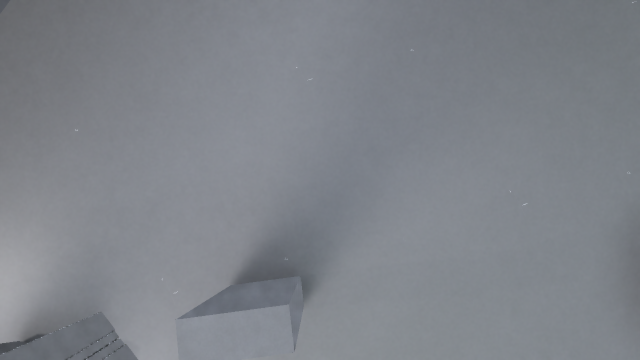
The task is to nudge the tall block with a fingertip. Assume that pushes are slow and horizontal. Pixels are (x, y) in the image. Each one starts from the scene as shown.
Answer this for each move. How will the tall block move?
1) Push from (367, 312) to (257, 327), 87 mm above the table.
It starts to tip over.
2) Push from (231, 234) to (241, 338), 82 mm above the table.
It starts to tip over.
